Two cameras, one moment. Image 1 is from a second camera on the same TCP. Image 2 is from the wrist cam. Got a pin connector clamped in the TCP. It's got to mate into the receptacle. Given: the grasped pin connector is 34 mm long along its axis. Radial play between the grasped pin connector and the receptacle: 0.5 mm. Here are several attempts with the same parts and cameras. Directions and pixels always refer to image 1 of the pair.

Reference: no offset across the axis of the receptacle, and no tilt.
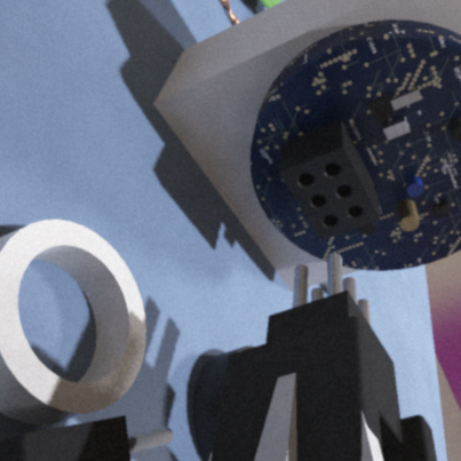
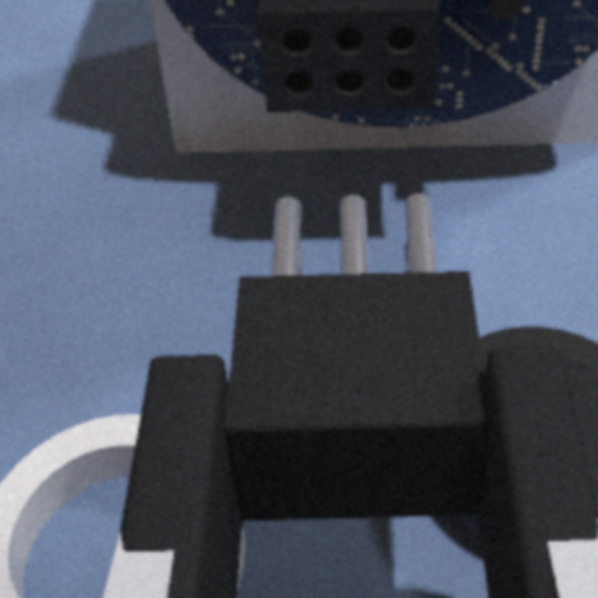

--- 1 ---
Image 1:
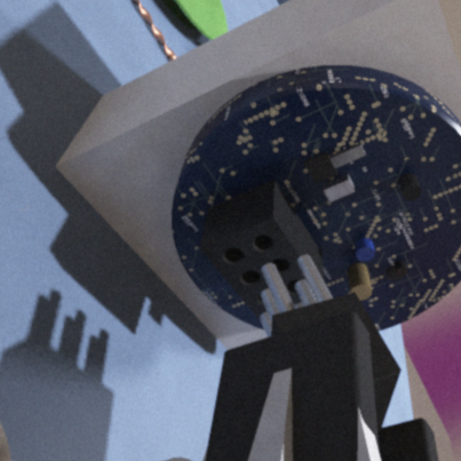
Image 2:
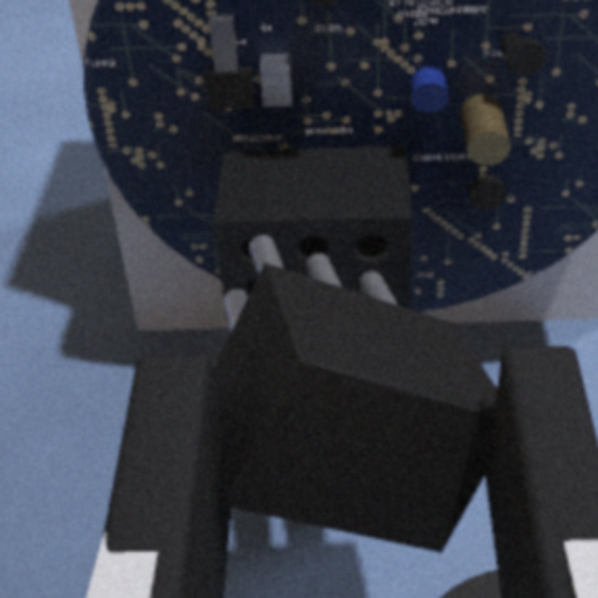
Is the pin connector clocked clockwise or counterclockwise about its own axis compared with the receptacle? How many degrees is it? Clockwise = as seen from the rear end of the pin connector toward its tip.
30 degrees clockwise

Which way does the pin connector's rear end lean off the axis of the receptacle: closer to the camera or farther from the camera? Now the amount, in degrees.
5 degrees farther

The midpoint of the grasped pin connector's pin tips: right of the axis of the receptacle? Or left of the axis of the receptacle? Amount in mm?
4 mm right

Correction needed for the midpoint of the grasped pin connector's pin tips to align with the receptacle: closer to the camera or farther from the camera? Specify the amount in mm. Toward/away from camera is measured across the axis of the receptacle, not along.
4 mm farther
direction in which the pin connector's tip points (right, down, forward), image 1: [-0.41, -0.63, 0.66]

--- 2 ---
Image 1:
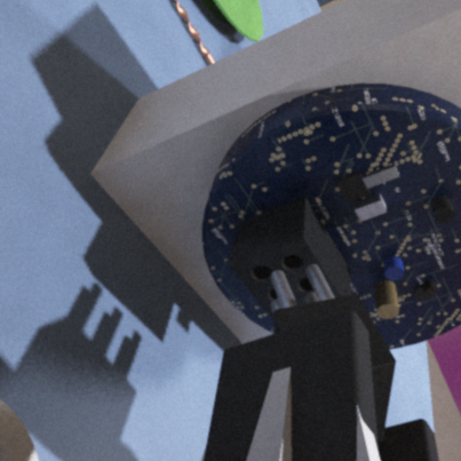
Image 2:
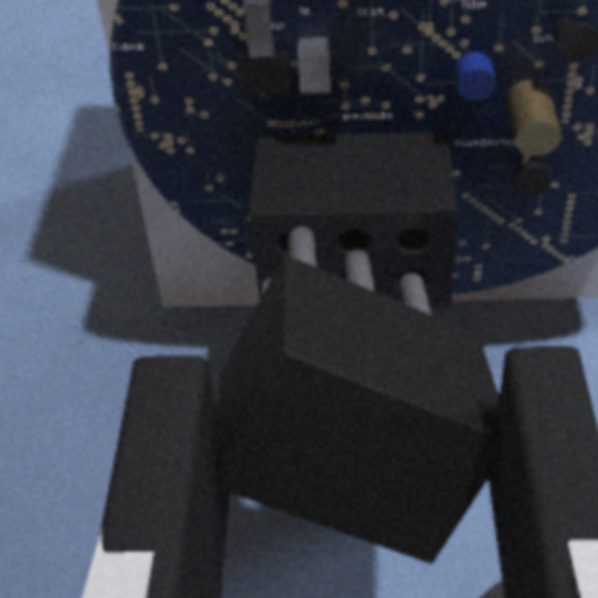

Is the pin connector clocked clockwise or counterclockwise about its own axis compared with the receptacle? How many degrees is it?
29 degrees clockwise

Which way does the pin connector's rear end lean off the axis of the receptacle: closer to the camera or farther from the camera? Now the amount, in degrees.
7 degrees closer

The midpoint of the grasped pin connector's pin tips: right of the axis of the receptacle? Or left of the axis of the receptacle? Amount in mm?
0 mm

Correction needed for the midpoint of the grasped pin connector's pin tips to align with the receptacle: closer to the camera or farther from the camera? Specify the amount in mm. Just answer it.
2 mm farther
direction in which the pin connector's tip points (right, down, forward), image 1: [-0.34, -0.51, 0.79]

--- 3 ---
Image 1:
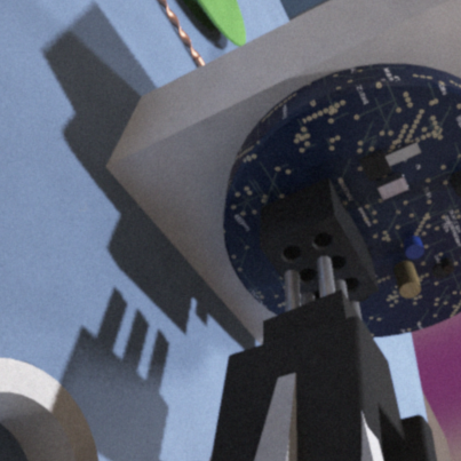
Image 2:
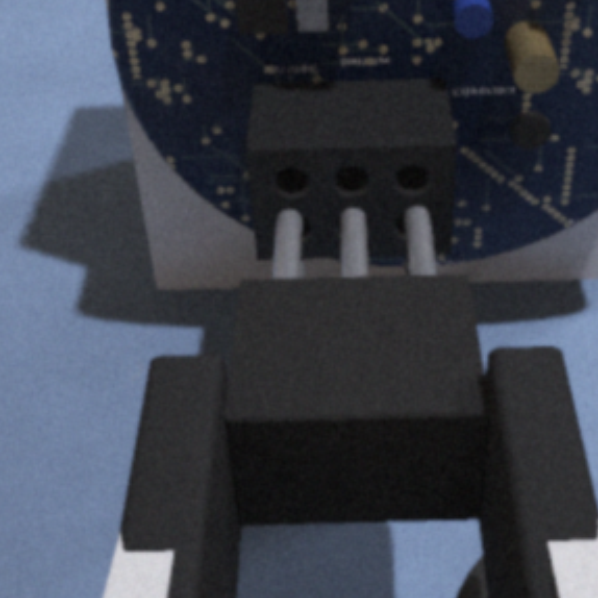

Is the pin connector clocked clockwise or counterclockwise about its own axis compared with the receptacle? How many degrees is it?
0 degrees

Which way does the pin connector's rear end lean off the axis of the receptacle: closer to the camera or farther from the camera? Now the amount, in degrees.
0 degrees

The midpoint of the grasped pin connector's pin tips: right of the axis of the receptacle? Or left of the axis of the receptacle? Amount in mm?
0 mm

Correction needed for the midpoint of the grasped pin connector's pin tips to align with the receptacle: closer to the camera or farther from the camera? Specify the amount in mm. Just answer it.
0 mm
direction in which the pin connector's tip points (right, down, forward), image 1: [-0.10, -0.58, 0.81]

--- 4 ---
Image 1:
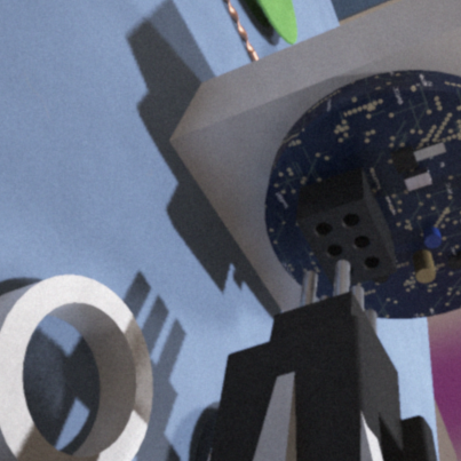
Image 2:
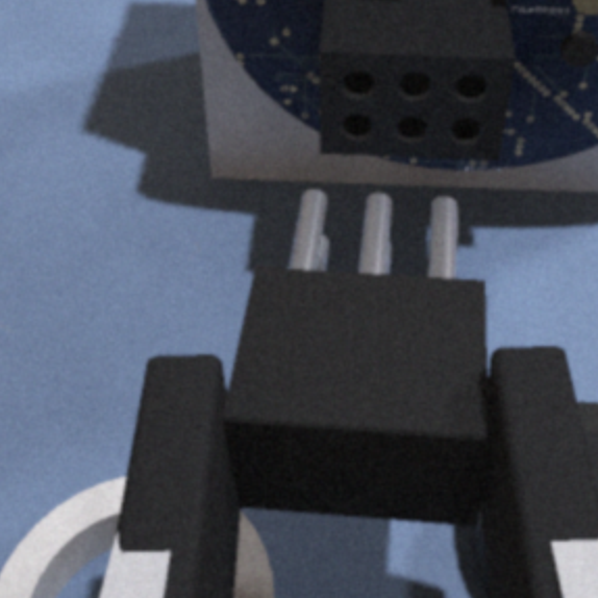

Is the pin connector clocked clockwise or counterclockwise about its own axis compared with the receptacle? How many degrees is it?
2 degrees counterclockwise

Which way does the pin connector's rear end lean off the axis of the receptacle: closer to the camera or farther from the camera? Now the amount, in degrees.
3 degrees closer

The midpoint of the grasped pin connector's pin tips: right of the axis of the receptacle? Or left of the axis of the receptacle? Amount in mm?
2 mm left

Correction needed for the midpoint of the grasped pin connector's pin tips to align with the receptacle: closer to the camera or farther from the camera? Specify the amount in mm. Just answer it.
4 mm farther
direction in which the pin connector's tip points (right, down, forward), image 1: [0.04, -0.54, 0.84]
